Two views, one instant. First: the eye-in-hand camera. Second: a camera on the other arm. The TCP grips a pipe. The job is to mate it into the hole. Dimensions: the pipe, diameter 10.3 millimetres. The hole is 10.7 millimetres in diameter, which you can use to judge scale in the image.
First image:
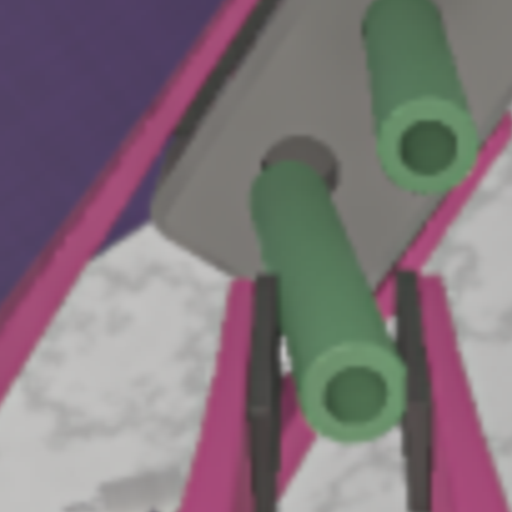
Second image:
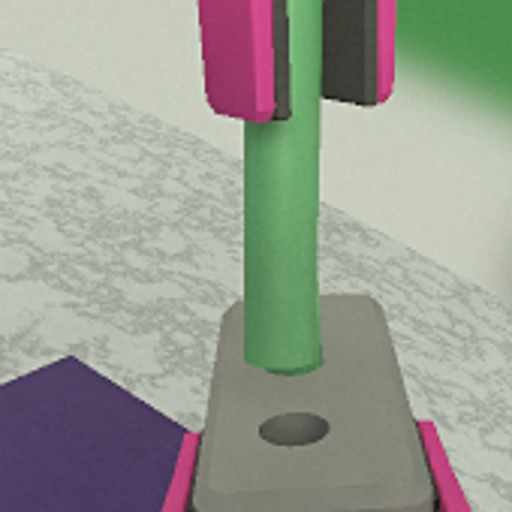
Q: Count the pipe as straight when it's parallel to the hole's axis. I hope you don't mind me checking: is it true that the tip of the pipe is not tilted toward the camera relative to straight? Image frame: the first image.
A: Yes
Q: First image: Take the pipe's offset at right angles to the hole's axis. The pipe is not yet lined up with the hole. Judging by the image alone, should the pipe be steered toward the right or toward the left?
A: Toward the right
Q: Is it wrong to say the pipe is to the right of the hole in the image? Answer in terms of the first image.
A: Yes
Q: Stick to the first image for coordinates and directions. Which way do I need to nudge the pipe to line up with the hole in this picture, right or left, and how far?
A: Right, 1.4 mm
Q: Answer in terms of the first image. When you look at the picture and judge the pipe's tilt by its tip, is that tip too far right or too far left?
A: The tip is too far left.
